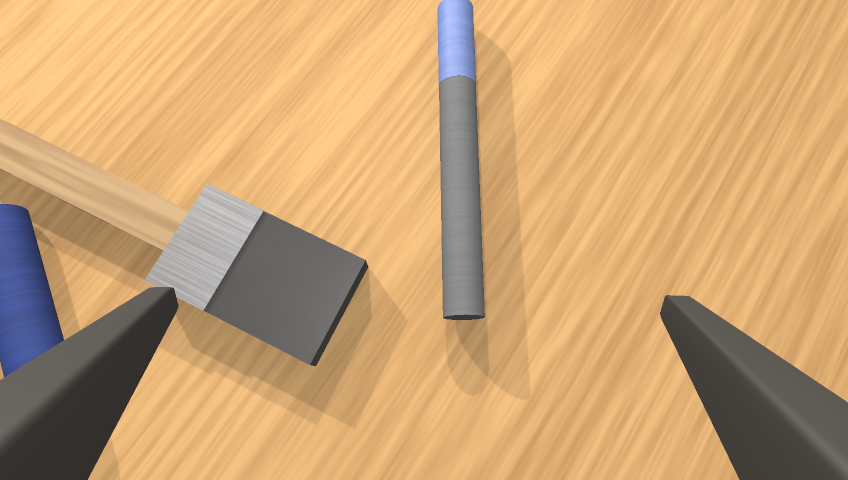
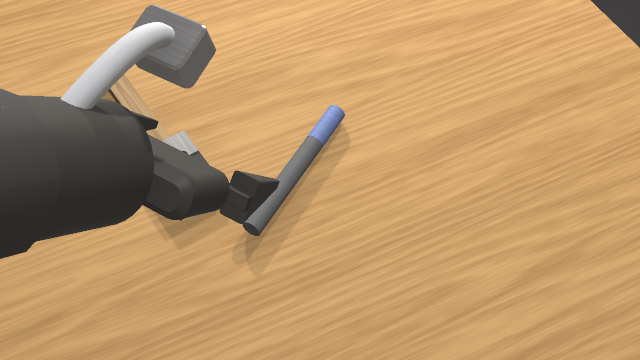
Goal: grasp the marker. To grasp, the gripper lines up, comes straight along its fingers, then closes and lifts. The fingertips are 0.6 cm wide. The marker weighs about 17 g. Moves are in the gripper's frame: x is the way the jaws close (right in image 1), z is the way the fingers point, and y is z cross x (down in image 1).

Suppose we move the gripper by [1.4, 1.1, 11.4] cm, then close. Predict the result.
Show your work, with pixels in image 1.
Open fingertips: [338, 153] and [577, 158]
Their height above the table: 1.6 cm
Way in: clear.
The fingers overlap it by 0.3 cm from their tips.
They meet a corner or a slope.
That's too steep for friction to hold.
Answer: It slips out of the fingers as they lift.

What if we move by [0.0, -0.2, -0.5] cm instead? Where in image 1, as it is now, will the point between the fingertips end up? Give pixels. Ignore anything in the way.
[419, 309]

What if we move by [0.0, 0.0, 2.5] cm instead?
[421, 238]

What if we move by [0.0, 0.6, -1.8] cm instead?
[418, 394]

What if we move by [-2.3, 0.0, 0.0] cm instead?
[301, 299]

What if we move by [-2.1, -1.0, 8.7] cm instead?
[360, 122]

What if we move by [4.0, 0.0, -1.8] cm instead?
[656, 366]

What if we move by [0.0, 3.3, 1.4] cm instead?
[418, 376]
